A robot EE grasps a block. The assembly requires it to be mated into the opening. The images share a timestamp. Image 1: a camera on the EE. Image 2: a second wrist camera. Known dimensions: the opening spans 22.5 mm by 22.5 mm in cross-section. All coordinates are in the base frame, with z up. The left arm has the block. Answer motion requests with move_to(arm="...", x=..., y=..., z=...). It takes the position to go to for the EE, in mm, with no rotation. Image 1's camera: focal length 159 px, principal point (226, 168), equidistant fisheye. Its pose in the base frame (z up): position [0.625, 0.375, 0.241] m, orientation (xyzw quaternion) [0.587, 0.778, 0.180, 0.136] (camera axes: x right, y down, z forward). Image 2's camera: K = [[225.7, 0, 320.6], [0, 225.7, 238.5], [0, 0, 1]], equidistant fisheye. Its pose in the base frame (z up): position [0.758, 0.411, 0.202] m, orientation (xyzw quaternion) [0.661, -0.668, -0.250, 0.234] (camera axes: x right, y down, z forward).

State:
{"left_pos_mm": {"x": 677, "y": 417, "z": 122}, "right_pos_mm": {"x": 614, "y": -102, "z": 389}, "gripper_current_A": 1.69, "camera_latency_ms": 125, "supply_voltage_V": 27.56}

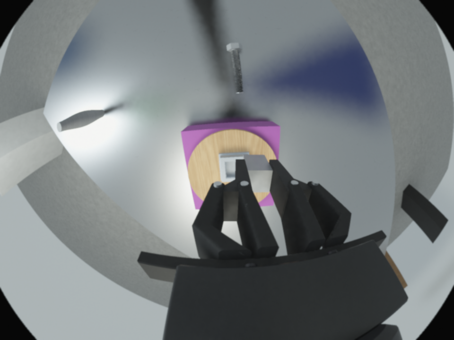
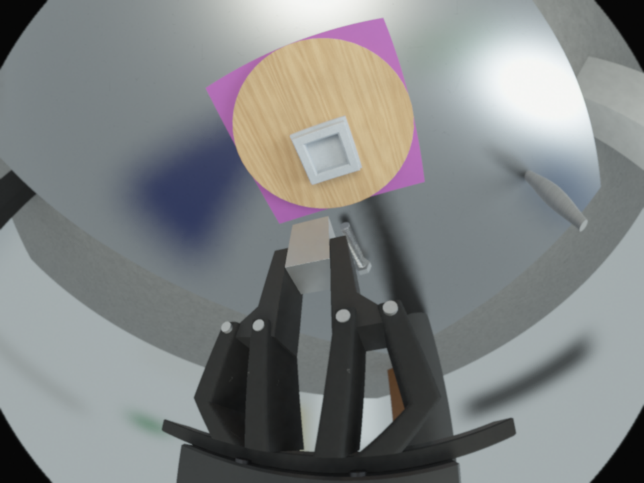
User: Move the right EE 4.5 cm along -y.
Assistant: move_to(arm="right", x=614, y=-147, z=389)
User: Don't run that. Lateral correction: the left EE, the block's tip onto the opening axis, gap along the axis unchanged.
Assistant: move_to(arm="left", x=708, y=410, z=122)
